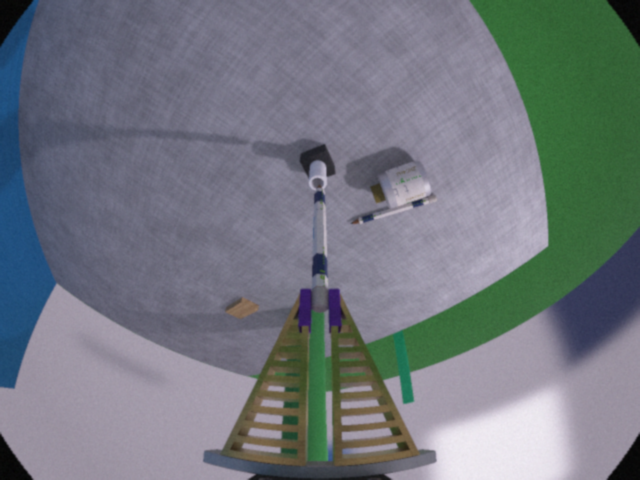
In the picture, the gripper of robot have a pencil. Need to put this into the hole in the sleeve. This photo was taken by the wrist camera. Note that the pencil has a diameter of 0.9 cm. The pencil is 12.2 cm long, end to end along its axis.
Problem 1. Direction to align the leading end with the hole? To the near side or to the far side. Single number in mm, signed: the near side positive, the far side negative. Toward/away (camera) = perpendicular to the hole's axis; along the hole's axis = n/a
-3.3

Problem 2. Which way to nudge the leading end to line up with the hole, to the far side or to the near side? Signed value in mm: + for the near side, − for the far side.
-3.3

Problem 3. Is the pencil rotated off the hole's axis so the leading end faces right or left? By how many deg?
0 degrees

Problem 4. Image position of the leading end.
[319, 184]

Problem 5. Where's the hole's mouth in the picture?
[317, 183]

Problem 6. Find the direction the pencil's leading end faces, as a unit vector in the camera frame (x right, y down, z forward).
[0.00, -0.69, 0.72]

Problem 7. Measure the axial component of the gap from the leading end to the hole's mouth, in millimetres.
7.8

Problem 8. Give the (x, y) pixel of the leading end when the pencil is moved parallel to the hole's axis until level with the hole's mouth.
[319, 180]
